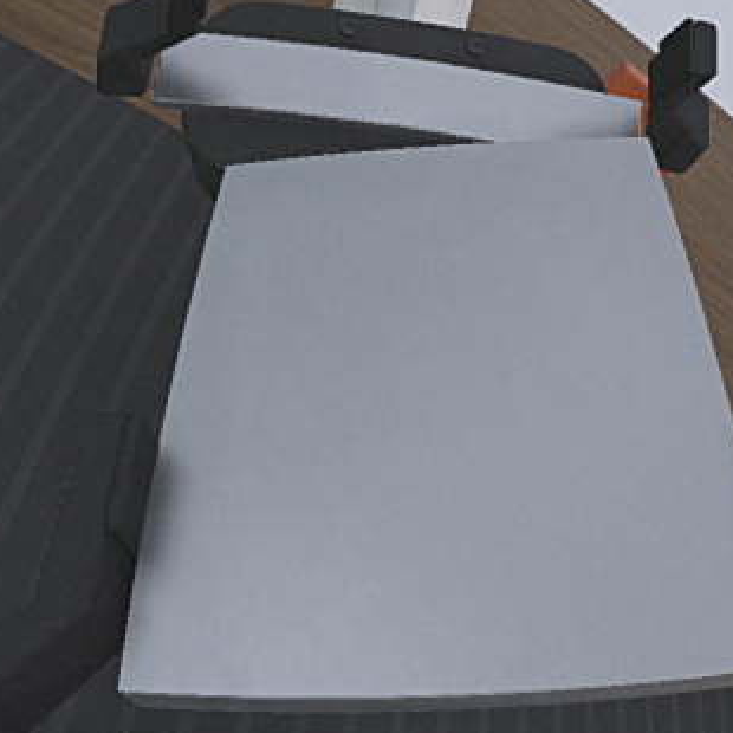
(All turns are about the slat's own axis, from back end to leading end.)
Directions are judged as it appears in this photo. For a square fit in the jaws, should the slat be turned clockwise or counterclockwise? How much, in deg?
Clockwise, 4 deg
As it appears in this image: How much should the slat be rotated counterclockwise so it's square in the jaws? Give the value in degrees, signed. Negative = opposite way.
-4
